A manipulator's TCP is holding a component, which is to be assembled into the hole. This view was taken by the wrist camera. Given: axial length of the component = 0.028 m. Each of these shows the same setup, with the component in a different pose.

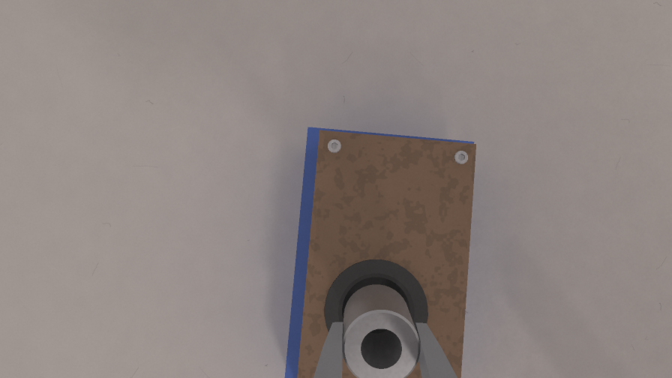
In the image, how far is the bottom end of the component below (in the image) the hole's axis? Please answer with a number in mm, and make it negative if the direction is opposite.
-0.1
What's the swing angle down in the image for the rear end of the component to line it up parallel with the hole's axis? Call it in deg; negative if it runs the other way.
-8
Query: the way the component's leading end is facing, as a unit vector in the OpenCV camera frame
[0.03, -0.06, 1.00]

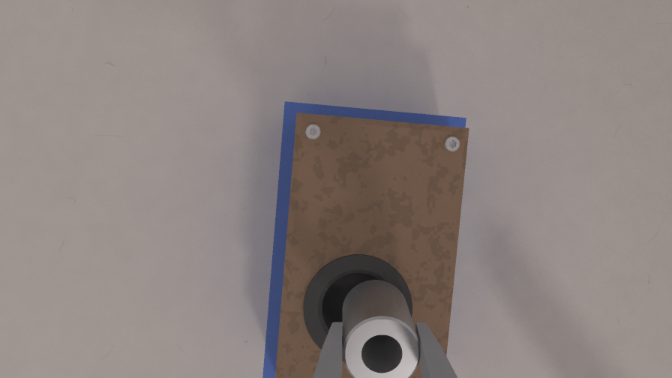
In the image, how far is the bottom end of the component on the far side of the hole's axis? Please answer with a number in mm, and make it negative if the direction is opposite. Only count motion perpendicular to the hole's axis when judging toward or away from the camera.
1.7
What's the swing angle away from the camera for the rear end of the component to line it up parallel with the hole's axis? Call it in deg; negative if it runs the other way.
-5
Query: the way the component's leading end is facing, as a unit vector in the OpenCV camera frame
[0.01, -0.17, 0.99]

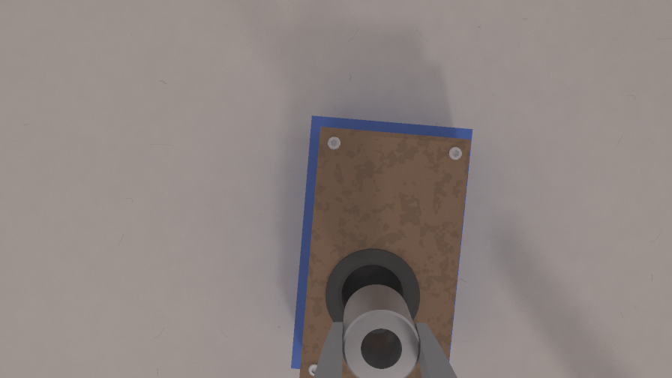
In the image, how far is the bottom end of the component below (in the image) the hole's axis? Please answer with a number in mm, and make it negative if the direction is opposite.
-0.9
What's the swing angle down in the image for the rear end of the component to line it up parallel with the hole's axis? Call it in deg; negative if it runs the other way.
0
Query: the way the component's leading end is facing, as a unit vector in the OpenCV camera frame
[0.03, -0.06, 1.00]

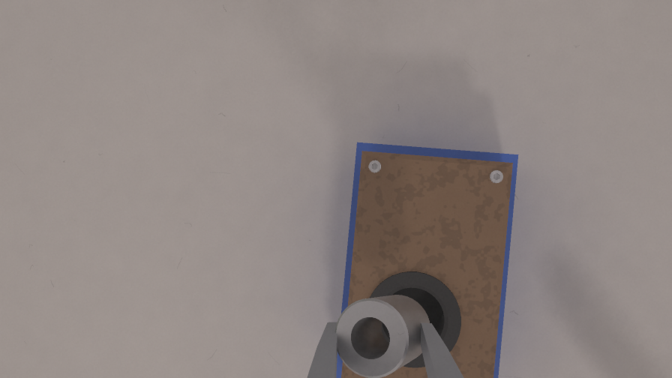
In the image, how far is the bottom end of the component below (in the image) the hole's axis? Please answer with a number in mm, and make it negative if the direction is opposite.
-3.6
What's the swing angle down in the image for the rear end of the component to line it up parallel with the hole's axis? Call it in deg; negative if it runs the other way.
7
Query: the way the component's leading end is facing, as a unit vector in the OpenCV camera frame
[0.36, 0.15, 0.92]
